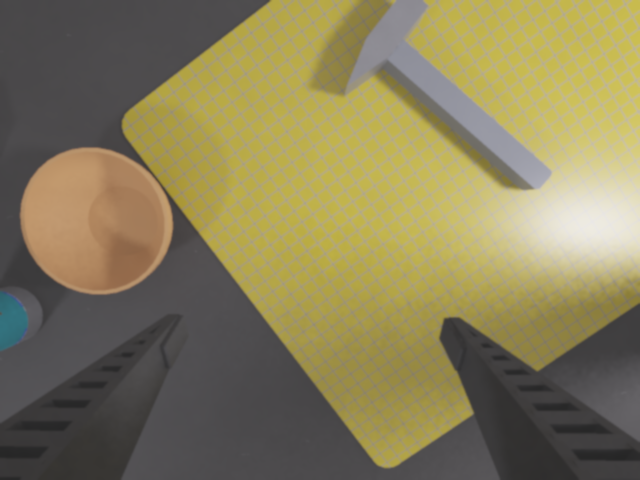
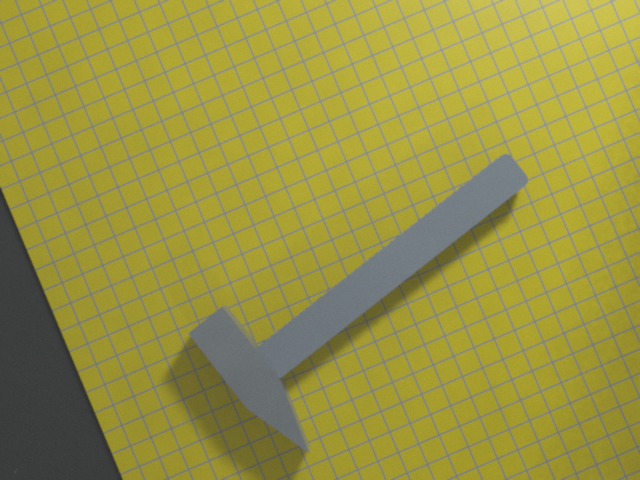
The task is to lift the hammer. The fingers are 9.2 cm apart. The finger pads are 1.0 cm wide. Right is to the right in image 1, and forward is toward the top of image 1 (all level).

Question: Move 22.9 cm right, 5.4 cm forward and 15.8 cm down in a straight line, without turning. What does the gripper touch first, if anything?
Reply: Nothing
